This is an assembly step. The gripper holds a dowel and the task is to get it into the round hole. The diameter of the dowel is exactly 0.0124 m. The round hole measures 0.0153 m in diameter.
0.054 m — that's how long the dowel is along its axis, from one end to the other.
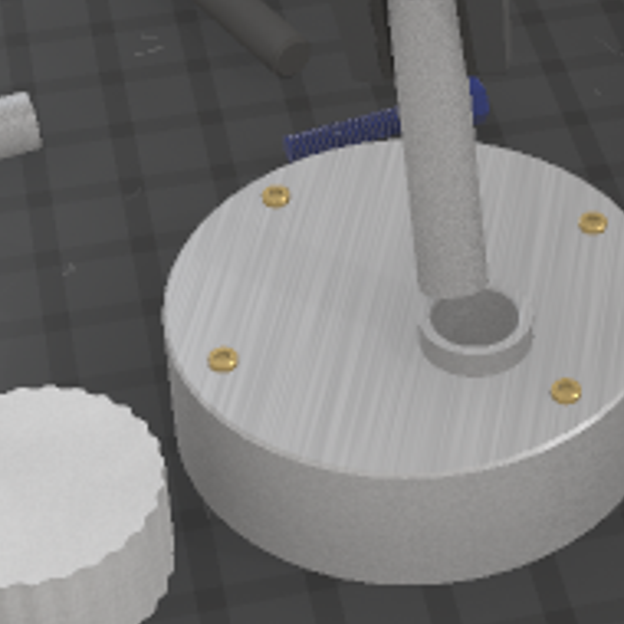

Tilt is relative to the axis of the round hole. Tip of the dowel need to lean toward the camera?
No
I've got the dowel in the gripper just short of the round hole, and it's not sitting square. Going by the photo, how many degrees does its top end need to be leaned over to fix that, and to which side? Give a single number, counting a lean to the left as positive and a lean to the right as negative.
-5°
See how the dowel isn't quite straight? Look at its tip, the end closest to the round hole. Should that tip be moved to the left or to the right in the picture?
Left
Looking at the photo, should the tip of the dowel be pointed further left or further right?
It should be pointed further left.
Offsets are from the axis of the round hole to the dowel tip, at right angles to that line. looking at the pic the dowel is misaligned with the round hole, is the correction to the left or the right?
to the right
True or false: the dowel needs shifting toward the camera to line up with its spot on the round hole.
True
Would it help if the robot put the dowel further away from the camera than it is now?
No
